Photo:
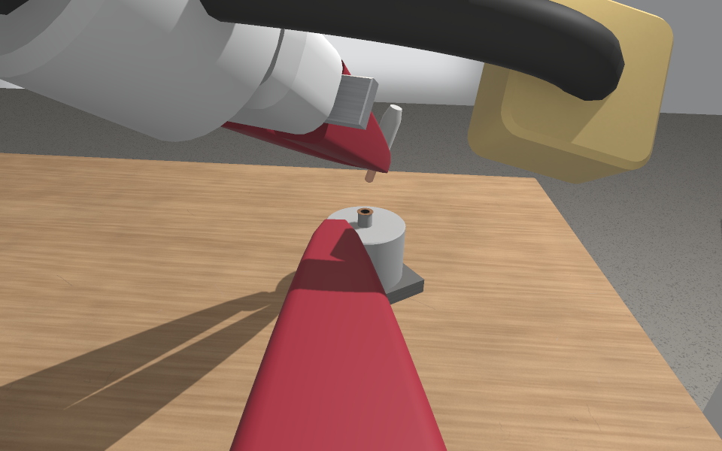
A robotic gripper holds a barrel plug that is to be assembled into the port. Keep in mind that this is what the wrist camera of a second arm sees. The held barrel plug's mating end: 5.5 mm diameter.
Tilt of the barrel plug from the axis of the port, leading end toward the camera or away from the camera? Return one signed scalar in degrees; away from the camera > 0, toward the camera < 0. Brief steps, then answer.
If it were straight, the barrel plug would be seen about 68° from end-on
It's seen about 62° from end-on
Its top leans 68 - 62 = 6° toward the camera, so its leading end points away from the camera
Answer: 6
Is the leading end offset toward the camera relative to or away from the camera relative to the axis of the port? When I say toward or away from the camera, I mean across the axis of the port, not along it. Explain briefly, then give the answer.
Leading end at (368, 181), port at (365, 211)
Gap along the axis ≈ 20.5 mm
Pushed straight in, it lands at (367, 209)
Its miss has a component of 1.7 px away from the camera
Scale that way ≈ 0.67 px/mm
Offset = 1.7 / 0.67 = 2.5 mm
Answer: away
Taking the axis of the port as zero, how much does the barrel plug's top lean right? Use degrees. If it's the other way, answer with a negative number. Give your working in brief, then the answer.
Leading end at (368, 181)
50 mm back along its center line: (395, 108)
If it were straight, that would be at (370, 101)
The difference has a component of 25.0 px right
At about 1.72 px/mm, that's 25.0 / 1.72 = 14.5 mm
Its top leans asin(14.5 / 50) = 17° that way, so its leading end points left
Answer: 17
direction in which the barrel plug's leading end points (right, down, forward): [-0.31, 0.78, 0.55]
